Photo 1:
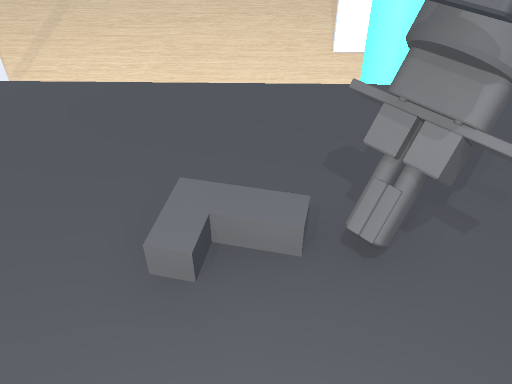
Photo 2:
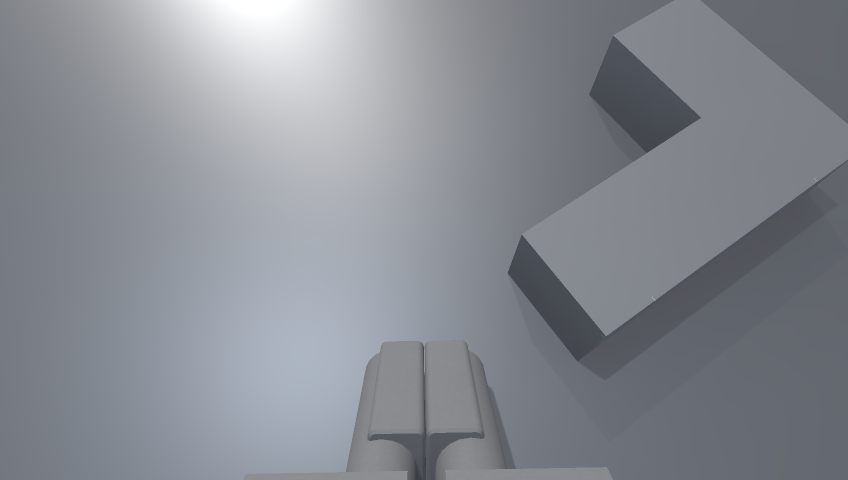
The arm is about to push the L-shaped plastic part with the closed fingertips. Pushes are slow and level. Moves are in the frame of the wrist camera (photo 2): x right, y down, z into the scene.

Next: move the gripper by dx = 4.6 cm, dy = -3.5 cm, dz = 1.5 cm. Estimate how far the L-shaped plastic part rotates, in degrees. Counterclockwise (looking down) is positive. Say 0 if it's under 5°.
0
